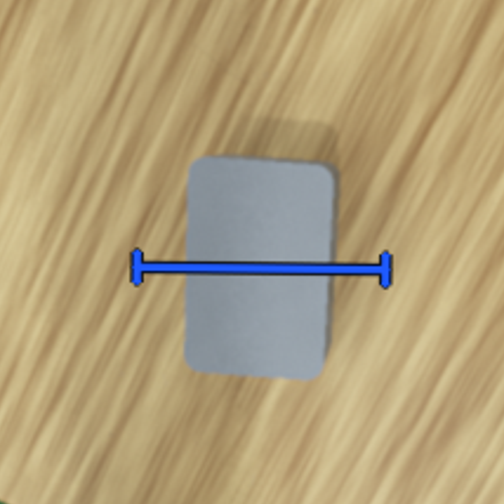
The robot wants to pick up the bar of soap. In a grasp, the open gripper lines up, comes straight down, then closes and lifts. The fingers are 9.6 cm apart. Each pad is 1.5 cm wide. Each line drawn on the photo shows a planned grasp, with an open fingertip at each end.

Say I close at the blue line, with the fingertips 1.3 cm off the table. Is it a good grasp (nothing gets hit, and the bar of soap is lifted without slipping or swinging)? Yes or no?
Yes
